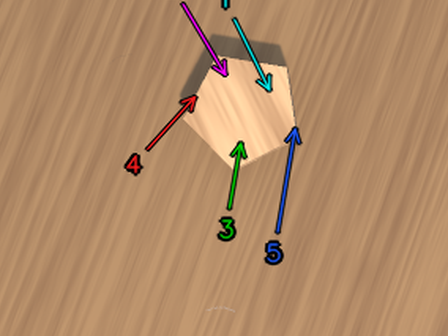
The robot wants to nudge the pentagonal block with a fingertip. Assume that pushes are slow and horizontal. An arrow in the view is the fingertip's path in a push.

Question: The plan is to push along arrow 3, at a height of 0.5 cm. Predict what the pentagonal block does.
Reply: It slides along with almost no turn.
